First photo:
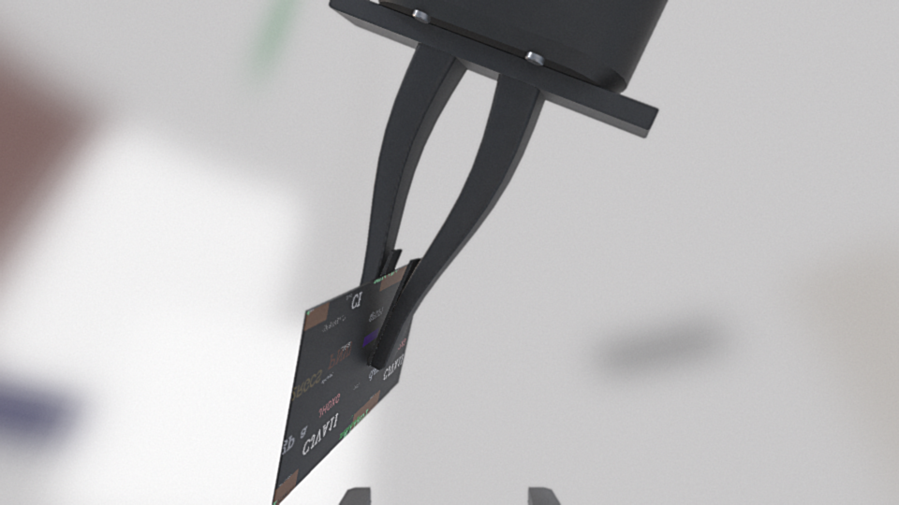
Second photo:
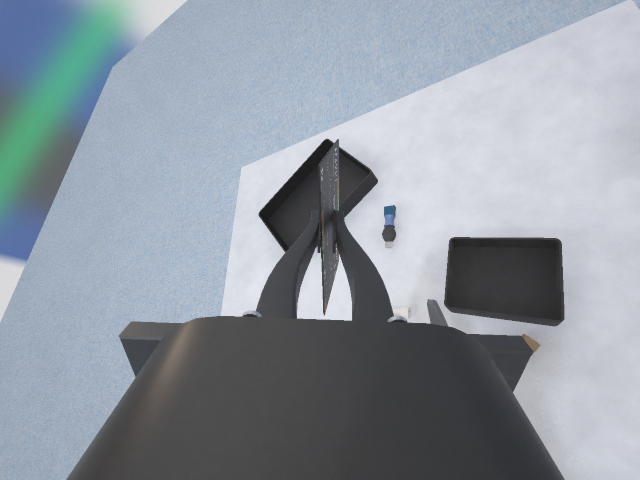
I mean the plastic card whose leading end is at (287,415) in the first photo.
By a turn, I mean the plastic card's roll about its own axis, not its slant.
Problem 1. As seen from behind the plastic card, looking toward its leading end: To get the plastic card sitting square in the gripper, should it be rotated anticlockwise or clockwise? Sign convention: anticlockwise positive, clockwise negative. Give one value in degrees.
10
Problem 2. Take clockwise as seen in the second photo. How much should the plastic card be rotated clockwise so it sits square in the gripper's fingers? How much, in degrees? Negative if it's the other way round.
-10
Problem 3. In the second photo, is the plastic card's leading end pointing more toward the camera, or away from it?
away
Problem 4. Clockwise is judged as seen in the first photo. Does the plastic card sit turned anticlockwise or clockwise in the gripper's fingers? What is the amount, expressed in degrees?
10 degrees anticlockwise
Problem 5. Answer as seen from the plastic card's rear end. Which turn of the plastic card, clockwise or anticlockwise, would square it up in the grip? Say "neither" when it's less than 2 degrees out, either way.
anticlockwise
